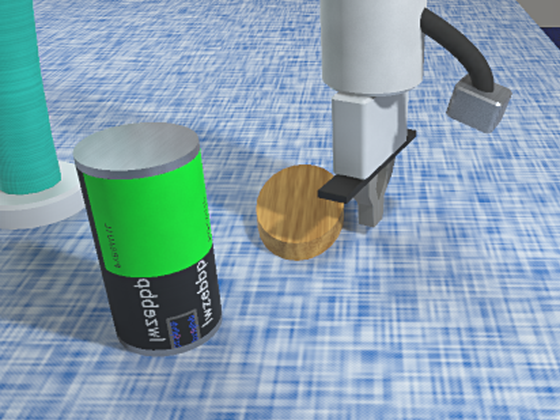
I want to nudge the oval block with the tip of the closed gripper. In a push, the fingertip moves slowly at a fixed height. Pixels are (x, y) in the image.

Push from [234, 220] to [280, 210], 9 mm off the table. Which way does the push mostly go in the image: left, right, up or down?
right

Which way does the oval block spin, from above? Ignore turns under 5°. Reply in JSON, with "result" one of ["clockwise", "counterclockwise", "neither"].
{"result": "neither"}
